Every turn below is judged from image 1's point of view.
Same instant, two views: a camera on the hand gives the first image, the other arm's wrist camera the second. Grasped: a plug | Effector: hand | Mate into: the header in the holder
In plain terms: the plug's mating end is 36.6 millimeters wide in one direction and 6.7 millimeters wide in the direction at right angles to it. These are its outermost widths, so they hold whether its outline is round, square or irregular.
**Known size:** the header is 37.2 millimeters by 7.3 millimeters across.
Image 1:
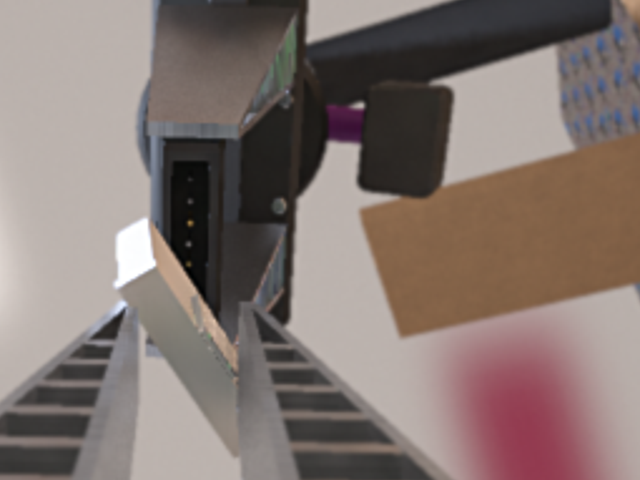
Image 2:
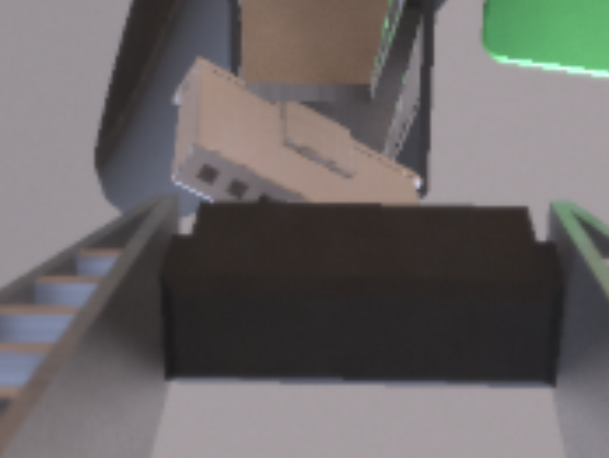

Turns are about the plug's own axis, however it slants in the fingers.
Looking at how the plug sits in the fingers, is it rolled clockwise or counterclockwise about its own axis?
Counterclockwise
